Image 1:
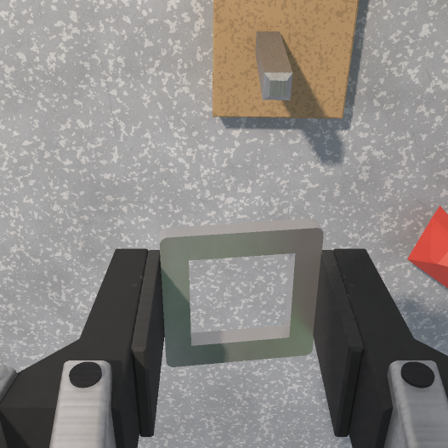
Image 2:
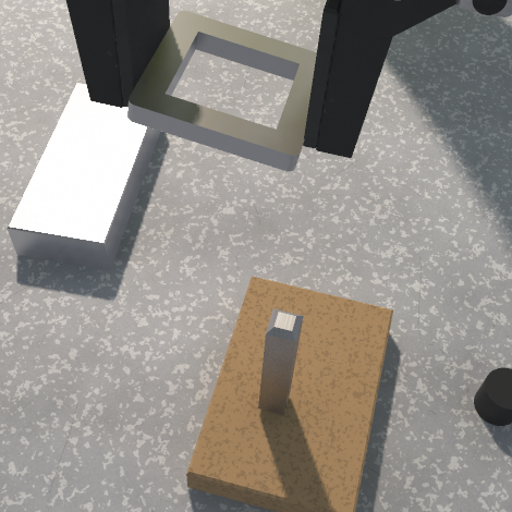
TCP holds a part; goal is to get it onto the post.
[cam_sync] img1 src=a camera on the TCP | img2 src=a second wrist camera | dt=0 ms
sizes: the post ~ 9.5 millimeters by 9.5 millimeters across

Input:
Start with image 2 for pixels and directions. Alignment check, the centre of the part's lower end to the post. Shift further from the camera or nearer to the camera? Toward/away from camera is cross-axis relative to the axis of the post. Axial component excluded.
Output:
Further
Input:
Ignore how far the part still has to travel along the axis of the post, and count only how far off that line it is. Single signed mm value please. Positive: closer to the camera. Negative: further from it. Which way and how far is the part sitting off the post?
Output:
8
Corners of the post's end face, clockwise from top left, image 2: x=278, y=311, x=296, y=316, x=292, y=331, x=274, y=326
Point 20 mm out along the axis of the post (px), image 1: x=283, y=111
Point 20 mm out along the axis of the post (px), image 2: x=290, y=283
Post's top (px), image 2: x=285, y=321
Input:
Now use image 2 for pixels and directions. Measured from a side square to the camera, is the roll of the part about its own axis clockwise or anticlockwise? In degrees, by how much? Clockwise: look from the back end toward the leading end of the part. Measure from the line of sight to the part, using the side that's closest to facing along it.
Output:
Clockwise, 8°
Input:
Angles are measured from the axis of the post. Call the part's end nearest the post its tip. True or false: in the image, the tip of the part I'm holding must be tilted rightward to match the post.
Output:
True
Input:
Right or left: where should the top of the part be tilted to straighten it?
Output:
left
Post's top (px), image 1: x=277, y=88
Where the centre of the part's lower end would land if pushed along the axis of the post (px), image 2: x=227, y=338
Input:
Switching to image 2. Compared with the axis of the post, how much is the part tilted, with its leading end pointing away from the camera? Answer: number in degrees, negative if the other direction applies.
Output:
-3
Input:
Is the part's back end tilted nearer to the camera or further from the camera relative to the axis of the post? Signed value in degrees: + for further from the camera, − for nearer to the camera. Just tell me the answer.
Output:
3
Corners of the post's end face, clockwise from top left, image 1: x=270, y=80, x=286, y=80, x=285, y=96, x=269, y=96
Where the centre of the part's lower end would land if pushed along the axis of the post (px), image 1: x=232, y=117
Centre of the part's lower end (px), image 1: x=238, y=289
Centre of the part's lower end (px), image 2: x=231, y=95
